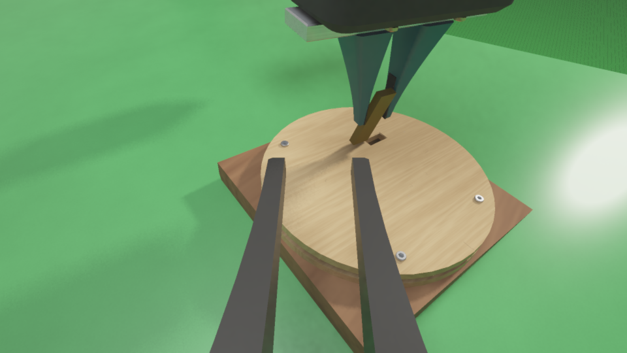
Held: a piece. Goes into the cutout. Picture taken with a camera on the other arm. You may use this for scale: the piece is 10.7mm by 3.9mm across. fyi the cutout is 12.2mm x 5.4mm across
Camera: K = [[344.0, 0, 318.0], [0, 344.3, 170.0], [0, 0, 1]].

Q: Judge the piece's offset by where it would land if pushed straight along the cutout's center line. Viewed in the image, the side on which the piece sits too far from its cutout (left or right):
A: Left
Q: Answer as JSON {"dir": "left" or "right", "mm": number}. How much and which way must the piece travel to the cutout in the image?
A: {"dir": "right", "mm": 8.9}
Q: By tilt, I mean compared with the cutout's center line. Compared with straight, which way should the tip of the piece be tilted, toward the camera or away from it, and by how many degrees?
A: Toward the camera, 4°
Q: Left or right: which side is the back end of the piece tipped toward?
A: Right
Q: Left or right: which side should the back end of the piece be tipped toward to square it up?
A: Left
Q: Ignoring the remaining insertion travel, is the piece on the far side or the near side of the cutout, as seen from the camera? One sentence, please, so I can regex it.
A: It is on the near side.
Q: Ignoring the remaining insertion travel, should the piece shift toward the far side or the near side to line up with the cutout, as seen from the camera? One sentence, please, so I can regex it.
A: It should shift toward the far side.
